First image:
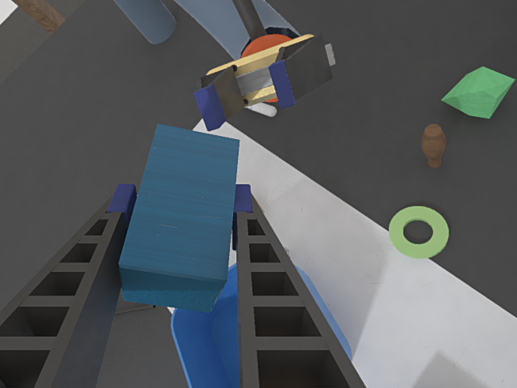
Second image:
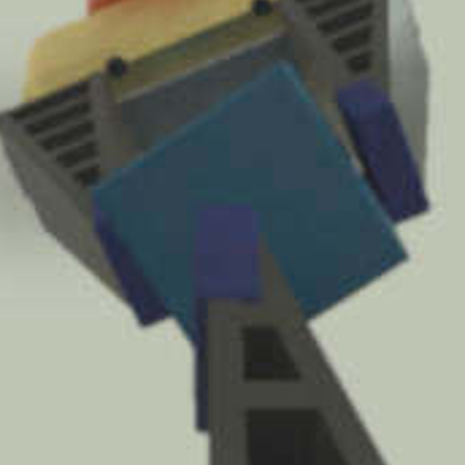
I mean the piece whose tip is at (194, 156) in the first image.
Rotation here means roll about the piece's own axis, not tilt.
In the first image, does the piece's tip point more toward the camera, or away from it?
Away
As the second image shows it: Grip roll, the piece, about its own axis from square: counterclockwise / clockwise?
Counterclockwise
